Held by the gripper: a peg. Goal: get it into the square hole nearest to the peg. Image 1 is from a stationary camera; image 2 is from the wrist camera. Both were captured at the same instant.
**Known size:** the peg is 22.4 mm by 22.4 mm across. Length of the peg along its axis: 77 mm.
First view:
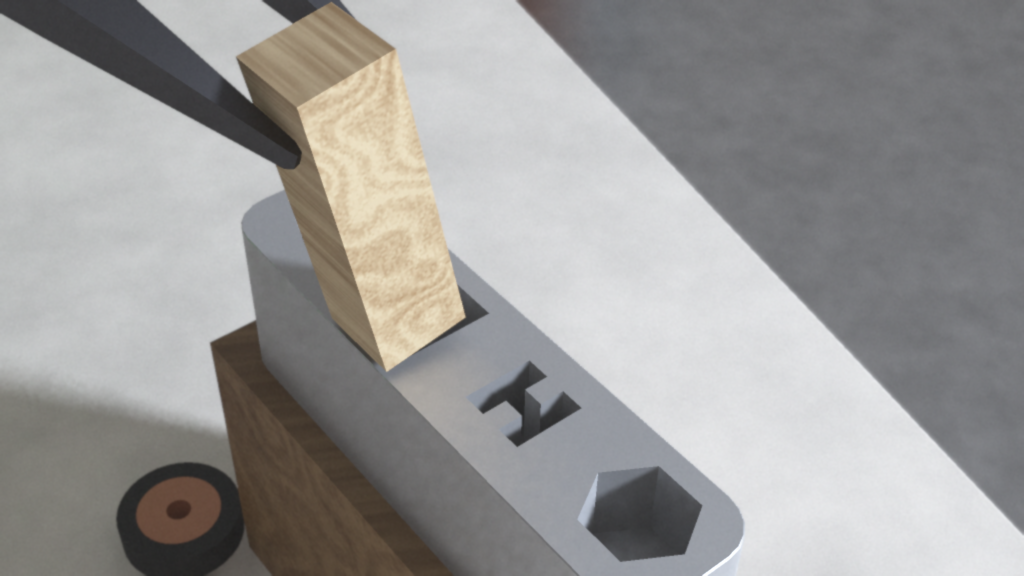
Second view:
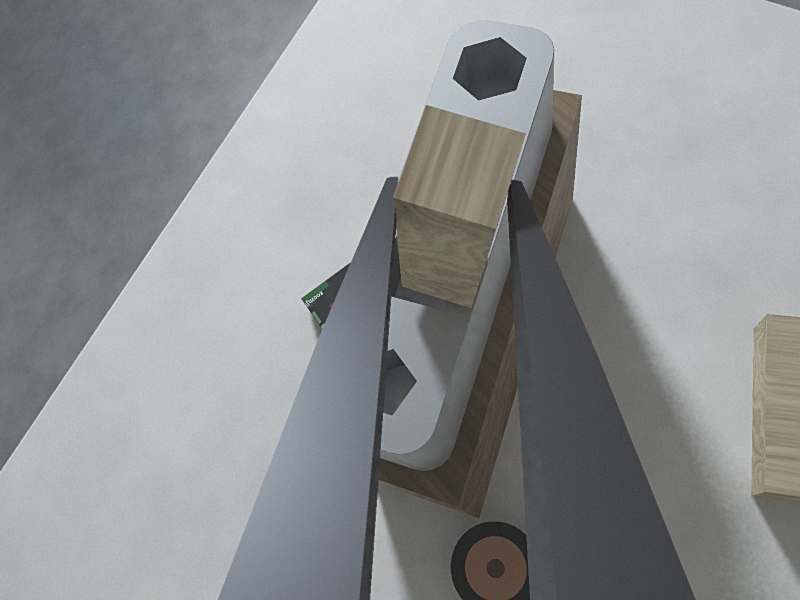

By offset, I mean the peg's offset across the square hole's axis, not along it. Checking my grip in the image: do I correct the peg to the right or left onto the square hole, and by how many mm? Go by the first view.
Right, 6 mm
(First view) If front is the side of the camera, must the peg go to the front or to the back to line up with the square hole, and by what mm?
To the back, 7 mm.
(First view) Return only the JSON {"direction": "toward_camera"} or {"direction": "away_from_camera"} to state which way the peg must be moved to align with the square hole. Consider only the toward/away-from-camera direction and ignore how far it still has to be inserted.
{"direction": "away_from_camera"}
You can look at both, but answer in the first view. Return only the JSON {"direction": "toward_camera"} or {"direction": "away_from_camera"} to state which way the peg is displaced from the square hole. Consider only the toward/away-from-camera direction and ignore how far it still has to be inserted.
{"direction": "toward_camera"}
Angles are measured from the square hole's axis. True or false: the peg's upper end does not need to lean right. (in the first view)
false
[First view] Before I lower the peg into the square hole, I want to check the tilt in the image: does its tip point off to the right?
Yes
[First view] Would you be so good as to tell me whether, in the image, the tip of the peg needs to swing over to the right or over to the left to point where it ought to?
It needs to swing 10° over to the left.
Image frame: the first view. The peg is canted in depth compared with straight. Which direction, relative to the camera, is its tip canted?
Away from the camera
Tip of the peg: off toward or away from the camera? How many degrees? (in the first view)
Away, 3°
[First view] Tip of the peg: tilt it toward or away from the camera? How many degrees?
Toward, 3°
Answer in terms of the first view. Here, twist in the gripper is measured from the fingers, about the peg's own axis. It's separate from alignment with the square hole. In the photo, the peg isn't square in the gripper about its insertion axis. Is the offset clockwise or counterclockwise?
Clockwise
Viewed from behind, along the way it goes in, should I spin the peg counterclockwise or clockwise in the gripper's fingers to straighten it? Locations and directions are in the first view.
counterclockwise
